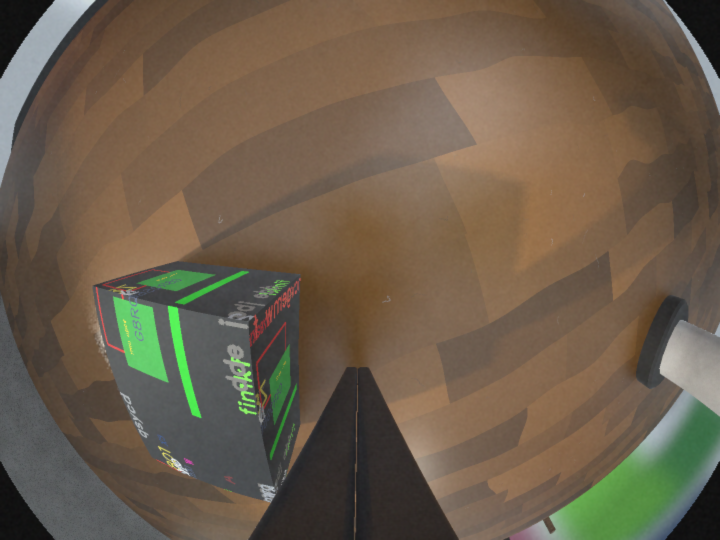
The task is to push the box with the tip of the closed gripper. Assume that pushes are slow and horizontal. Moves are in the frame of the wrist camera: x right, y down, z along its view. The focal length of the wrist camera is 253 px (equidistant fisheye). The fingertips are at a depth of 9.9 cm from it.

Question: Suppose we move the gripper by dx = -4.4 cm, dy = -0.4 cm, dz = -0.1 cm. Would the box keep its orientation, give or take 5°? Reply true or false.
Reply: true

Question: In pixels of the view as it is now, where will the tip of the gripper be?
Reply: (256, 365)

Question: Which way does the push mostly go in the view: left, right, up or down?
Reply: left
